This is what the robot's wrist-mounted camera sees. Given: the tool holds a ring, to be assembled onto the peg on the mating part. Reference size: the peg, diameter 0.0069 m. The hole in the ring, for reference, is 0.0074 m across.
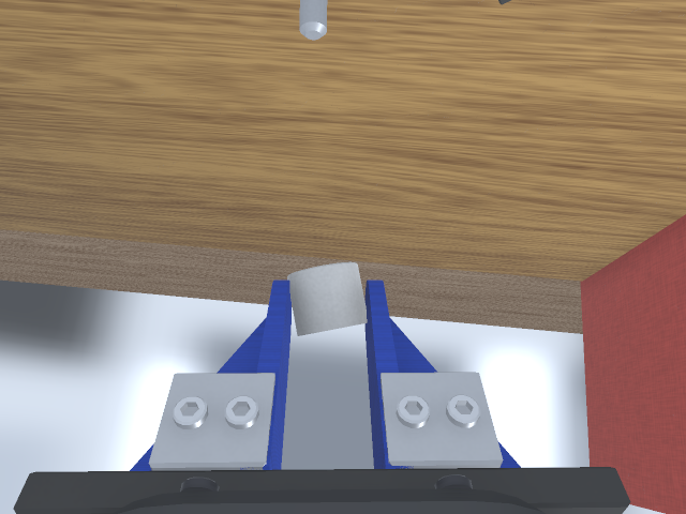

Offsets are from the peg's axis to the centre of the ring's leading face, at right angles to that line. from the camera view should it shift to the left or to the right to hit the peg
to the left

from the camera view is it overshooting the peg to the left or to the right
to the right

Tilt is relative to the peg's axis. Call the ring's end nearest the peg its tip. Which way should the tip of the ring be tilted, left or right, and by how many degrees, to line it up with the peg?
Right, 10.8 degrees

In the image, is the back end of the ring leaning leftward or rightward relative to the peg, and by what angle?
Rightward, 10.8°

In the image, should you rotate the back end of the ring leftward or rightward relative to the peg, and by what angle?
Leftward, 10.8°

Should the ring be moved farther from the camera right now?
Yes

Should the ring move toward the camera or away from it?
away
